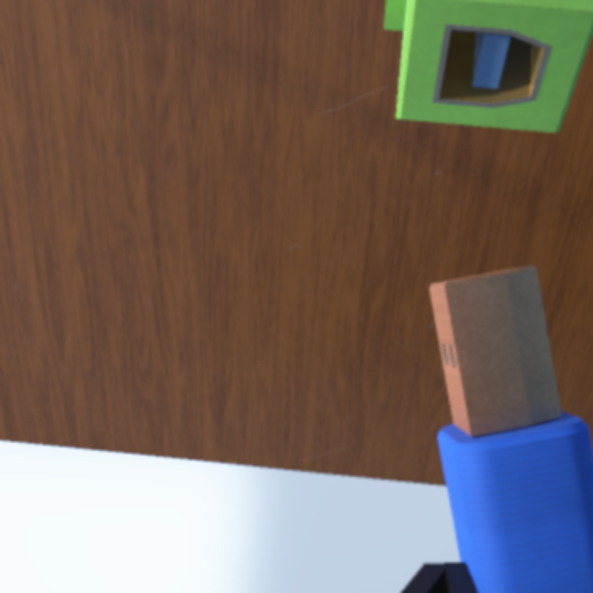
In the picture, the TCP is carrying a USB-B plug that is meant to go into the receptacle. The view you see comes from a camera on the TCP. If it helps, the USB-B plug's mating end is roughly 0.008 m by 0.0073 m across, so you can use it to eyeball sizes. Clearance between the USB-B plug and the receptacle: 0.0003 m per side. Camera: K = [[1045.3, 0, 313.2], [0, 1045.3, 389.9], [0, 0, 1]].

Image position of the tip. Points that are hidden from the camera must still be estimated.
(481, 274)

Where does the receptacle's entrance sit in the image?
(490, 69)

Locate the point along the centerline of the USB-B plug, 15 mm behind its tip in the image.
(514, 461)

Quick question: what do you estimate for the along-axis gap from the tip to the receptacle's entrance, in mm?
20.6

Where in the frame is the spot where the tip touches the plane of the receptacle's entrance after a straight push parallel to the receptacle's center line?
(490, 70)

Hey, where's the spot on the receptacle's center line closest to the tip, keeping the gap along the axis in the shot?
(481, 274)

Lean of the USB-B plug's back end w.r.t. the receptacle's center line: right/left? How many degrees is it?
12° right

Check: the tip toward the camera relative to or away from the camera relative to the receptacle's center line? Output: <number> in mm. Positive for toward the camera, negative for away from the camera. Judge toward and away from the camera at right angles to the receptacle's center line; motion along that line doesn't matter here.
-0.1

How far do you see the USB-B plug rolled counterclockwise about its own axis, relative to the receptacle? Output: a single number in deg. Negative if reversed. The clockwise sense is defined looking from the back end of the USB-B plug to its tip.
0

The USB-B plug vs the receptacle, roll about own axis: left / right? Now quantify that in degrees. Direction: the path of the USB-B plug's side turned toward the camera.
0°

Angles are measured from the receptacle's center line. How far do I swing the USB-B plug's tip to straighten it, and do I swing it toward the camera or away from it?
32°, away from the camera

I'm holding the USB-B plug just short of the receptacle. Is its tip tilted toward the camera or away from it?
Toward the camera.
